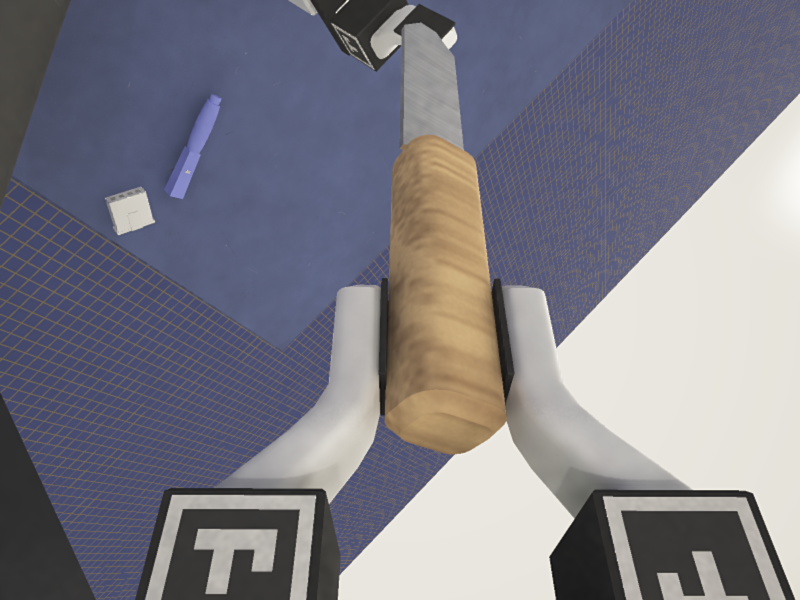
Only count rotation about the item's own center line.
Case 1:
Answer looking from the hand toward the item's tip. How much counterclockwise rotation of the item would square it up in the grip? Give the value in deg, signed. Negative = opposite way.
32
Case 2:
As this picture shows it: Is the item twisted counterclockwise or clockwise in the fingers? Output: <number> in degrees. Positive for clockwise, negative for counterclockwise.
32
